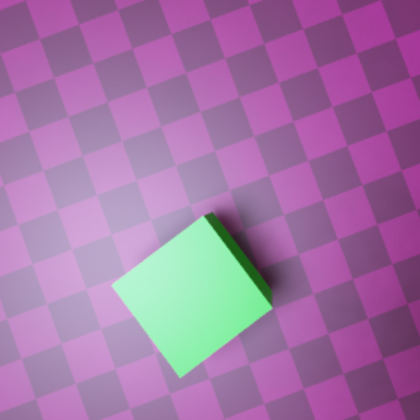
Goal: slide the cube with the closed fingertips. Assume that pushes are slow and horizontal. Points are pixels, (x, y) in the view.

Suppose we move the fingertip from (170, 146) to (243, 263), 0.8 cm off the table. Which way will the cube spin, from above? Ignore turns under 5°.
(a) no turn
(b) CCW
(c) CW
c
